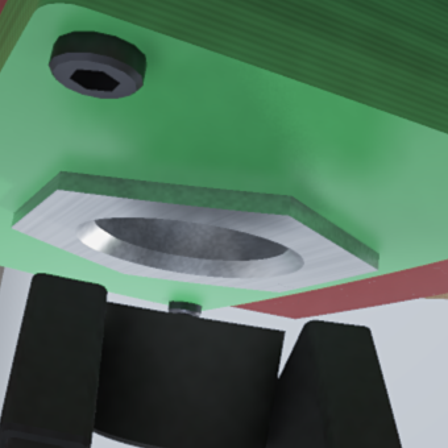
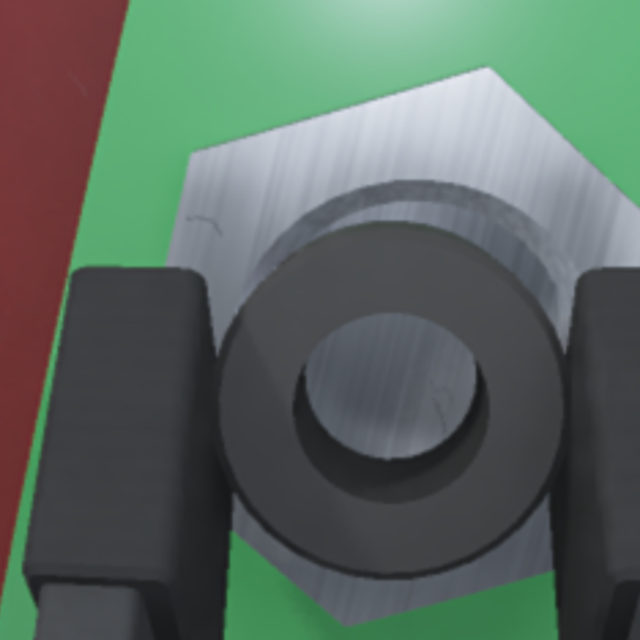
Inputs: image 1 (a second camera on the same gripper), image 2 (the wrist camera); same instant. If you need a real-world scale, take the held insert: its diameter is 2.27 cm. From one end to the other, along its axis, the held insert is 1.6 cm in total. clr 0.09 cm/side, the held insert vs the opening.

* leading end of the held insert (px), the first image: [193, 316]
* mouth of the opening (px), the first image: [188, 251]
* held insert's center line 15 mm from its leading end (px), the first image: [172, 435]
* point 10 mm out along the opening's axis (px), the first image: [177, 331]
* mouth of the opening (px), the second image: [415, 360]
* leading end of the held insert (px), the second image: [390, 376]
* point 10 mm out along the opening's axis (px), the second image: [417, 397]
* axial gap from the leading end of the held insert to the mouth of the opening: 7.8 mm
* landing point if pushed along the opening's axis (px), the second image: [390, 349]
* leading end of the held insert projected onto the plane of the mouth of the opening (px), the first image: [202, 256]
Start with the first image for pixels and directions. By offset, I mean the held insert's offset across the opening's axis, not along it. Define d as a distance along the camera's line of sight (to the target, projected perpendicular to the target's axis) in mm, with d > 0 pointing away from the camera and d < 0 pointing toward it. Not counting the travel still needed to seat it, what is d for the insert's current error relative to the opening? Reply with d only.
1.2
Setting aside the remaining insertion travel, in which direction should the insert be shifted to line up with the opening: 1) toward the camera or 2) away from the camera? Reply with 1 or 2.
1
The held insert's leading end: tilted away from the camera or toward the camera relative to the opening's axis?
toward
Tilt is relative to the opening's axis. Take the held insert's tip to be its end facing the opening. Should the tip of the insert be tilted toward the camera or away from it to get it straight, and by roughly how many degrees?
Away from the camera, 8°
